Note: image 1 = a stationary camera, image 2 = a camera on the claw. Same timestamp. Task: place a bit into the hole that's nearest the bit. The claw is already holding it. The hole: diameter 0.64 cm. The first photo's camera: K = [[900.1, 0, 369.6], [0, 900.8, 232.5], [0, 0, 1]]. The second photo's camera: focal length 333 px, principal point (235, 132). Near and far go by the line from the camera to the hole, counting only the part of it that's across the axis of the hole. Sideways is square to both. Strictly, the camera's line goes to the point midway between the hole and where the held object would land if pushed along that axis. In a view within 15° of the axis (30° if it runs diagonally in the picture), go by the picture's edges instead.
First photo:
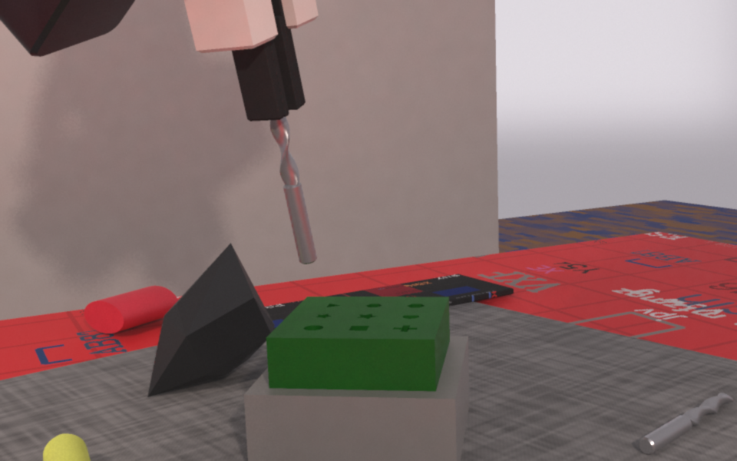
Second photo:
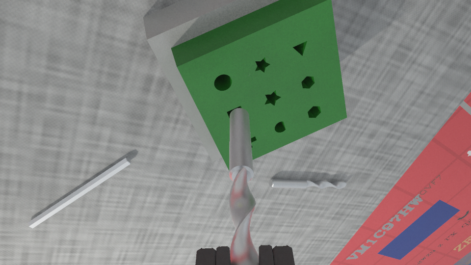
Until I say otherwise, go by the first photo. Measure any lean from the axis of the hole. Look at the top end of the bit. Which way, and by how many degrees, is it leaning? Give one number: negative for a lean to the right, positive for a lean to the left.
+9°

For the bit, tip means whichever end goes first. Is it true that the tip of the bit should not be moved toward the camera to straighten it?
No

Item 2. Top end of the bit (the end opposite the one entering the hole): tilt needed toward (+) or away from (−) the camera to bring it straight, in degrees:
-12°
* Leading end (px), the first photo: (308, 261)
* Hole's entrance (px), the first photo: (313, 327)
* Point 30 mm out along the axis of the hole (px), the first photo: (309, 236)
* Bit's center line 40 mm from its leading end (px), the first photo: (282, 142)
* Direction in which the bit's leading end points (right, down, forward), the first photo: [0.17, 0.91, 0.37]
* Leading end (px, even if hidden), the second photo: (239, 115)
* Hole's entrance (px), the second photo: (223, 82)
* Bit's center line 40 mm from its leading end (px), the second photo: (243, 222)
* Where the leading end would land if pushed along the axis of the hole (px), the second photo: (221, 81)
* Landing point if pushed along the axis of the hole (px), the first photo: (311, 328)
